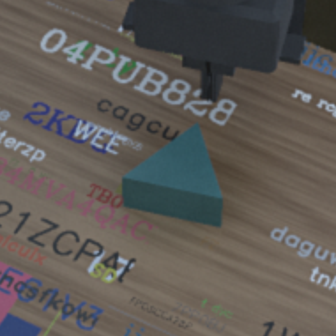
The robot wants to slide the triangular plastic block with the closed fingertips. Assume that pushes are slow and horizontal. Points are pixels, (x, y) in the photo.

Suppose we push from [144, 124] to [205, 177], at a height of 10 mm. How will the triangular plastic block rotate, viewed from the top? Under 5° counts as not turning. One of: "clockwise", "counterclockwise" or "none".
clockwise
